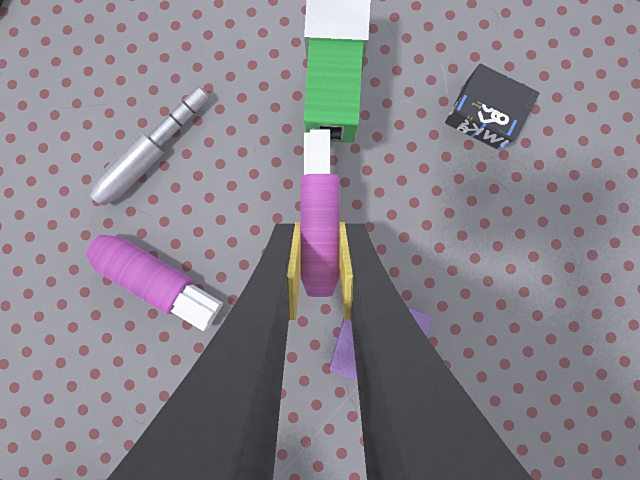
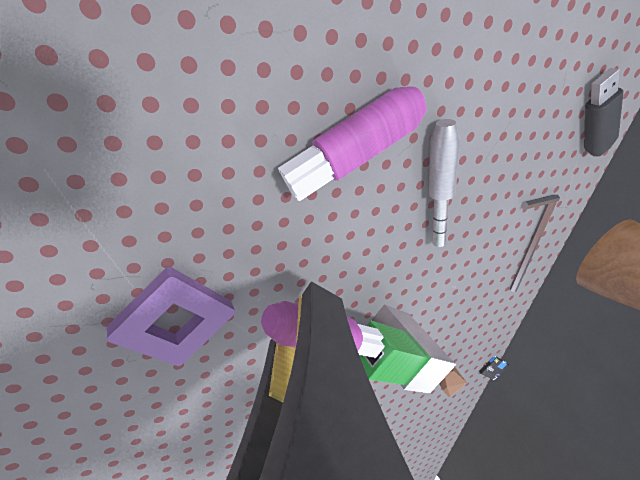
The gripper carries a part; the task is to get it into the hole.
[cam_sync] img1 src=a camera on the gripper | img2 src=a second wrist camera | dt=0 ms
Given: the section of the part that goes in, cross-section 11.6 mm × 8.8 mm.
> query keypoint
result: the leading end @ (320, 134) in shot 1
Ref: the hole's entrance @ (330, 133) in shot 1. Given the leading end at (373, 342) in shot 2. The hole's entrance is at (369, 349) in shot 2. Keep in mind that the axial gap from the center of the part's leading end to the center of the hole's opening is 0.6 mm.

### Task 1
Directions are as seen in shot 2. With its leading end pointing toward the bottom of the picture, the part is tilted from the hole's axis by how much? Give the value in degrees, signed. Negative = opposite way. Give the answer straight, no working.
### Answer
-1
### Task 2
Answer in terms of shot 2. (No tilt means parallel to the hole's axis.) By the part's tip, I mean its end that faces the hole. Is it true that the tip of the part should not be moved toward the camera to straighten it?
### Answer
Yes
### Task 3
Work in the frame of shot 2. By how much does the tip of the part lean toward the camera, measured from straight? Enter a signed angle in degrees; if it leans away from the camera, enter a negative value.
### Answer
4°
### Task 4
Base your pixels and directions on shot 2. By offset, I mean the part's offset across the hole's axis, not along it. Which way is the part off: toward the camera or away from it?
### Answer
Toward the camera, 1.8 mm.
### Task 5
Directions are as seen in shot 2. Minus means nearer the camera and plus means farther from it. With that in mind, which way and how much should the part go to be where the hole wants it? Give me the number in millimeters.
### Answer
+1.8 mm
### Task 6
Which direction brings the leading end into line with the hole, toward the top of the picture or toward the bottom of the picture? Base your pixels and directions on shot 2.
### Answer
Down
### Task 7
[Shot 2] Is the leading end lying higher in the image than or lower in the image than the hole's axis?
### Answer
Higher
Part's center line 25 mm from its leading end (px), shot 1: (320, 206)
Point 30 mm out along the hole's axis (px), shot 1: (325, 219)
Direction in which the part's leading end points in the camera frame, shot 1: [0.00, -1.00, 0.02]
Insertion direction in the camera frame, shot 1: [0.06, -1.00, 0.07]
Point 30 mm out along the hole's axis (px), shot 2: (323, 338)
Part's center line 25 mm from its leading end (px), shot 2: (332, 333)
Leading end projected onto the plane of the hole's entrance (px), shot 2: (374, 342)
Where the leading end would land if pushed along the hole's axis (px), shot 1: (320, 133)
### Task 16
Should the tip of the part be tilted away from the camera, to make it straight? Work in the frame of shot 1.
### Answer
Yes
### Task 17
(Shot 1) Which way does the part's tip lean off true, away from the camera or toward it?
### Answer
Toward
